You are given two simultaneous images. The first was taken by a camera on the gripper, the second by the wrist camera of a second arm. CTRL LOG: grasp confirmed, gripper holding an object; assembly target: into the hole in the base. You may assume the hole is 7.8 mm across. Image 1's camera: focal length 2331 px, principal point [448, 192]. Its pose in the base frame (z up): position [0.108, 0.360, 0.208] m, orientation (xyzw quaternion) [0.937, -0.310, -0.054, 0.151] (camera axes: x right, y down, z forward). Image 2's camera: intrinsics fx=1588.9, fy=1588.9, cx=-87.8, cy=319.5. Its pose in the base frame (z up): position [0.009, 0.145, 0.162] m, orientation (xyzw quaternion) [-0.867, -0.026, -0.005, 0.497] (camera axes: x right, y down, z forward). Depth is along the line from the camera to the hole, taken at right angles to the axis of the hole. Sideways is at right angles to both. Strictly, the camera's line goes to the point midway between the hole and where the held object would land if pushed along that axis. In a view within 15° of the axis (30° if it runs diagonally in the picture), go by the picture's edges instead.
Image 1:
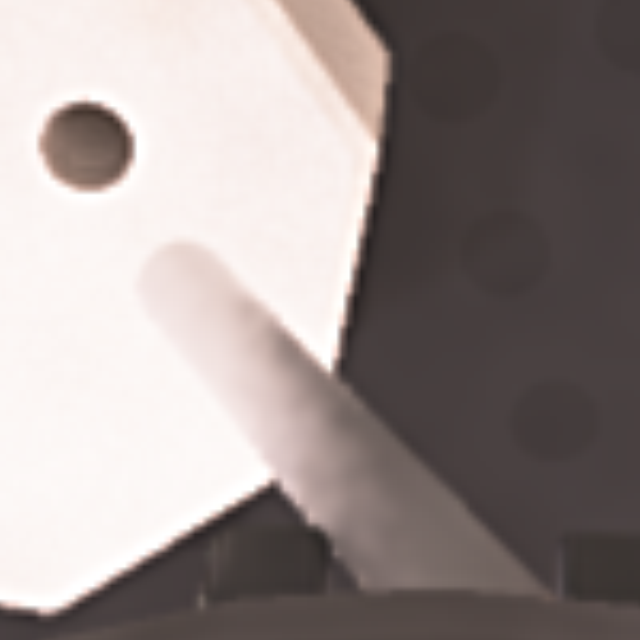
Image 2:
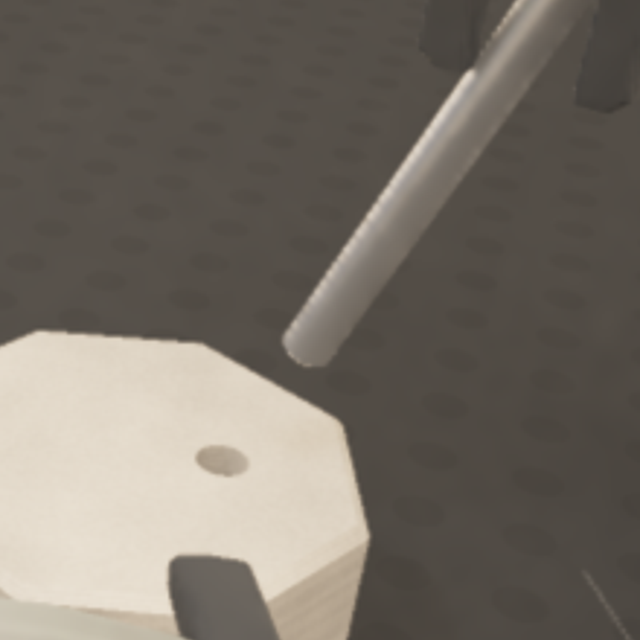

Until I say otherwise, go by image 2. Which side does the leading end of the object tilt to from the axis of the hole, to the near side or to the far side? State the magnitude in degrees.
5 degrees to the far side
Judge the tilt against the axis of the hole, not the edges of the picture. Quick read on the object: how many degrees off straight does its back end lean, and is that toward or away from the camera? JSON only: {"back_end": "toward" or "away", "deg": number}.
{"back_end": "toward", "deg": 5}
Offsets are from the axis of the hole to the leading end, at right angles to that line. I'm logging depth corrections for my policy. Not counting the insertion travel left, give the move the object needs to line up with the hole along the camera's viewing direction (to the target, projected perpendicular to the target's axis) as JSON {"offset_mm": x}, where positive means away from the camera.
{"offset_mm": 6.4}
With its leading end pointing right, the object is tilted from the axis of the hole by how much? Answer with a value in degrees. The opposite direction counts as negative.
-20
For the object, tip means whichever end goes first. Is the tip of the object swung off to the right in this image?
No.
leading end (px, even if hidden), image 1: [180, 283]
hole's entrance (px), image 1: [87, 147]
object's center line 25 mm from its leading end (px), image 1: [278, 394]
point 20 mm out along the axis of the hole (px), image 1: [44, 229]
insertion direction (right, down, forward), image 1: [0.01, -0.32, 0.95]
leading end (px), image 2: [304, 351]
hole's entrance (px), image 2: [222, 460]
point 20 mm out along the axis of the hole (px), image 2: [241, 341]
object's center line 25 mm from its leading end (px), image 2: [406, 208]
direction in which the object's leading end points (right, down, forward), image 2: [-0.35, 0.71, 0.62]
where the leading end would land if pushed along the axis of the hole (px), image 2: [277, 497]
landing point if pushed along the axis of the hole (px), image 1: [214, 179]
